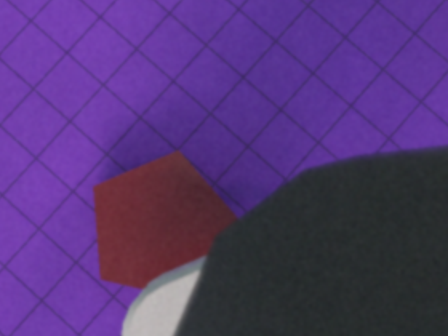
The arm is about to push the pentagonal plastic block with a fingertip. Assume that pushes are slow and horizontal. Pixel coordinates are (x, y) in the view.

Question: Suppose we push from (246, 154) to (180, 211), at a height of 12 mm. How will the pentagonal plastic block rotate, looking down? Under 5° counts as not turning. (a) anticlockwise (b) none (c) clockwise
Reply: b
